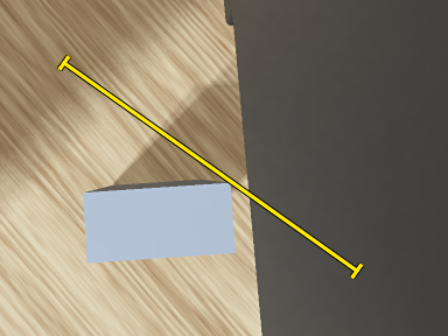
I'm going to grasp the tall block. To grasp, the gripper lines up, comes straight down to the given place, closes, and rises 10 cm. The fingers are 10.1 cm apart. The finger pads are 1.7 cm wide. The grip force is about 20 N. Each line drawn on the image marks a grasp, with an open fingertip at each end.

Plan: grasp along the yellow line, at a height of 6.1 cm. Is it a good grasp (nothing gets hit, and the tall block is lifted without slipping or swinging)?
No
